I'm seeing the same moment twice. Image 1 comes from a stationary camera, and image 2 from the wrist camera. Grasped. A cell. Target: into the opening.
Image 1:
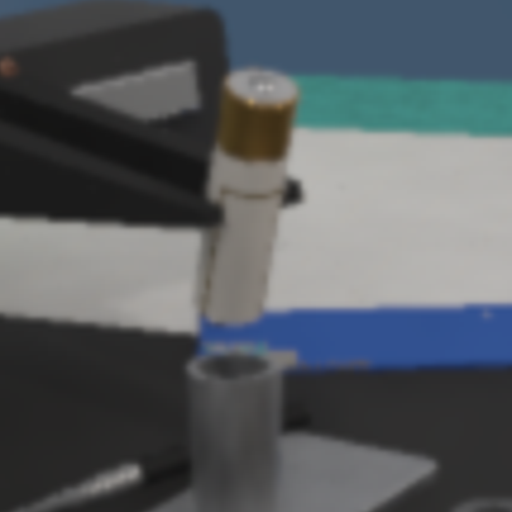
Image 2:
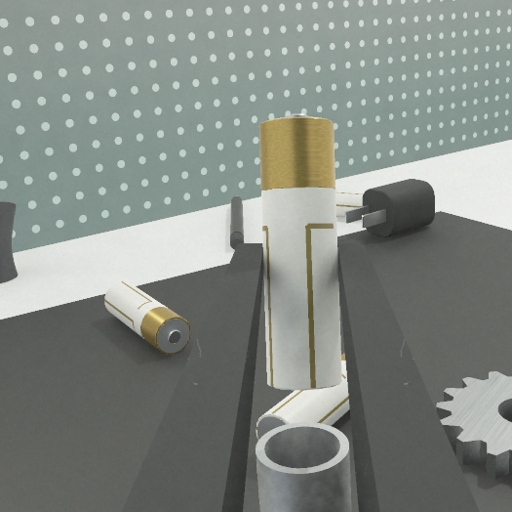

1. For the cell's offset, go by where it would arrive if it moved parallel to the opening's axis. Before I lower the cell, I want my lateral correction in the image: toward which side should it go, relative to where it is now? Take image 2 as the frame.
The left.
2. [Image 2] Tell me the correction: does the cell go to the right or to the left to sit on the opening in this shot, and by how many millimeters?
To the left, 1.2 millimeters
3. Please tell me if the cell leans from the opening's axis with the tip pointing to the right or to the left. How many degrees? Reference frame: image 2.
Left, 1.4°
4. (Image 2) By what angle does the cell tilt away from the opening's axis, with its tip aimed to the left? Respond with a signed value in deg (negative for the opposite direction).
1.4
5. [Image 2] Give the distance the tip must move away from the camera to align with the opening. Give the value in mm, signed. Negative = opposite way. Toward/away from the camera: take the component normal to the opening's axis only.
-0.6
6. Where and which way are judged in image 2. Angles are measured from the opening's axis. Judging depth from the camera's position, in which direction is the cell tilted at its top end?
Away from the camera's position
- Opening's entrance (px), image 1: (232, 366)
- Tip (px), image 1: (227, 305)
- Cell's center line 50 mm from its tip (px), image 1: (262, 86)
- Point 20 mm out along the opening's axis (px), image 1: (229, 271)
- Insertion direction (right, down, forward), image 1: [0.04, 0.96, 0.28]
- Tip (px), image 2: (304, 384)
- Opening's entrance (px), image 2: (302, 446)
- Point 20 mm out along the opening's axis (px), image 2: (296, 352)
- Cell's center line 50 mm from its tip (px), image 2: (296, 122)
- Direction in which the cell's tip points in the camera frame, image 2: [0.03, 1.00, -0.01]
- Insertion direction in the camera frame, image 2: [0.05, 0.95, 0.29]
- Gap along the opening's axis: 13.1 mm
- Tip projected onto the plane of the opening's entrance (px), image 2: (308, 444)
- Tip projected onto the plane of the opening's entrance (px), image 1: (229, 368)
